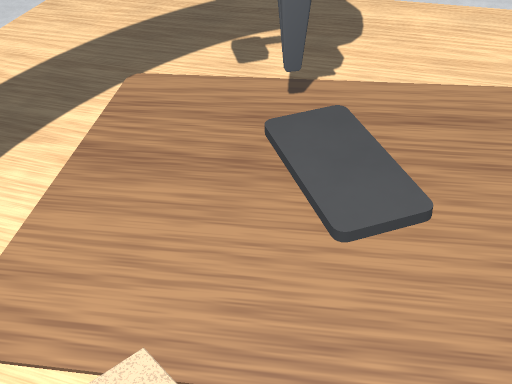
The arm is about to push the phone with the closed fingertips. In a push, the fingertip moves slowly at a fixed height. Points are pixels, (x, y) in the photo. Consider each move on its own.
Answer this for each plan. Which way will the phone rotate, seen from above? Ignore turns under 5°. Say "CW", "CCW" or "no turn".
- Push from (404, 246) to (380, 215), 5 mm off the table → no turn
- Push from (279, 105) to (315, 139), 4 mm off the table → no turn
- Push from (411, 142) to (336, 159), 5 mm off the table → CCW
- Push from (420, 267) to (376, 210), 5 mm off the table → no turn
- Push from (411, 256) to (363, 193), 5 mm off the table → no turn
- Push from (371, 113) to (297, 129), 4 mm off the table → CCW
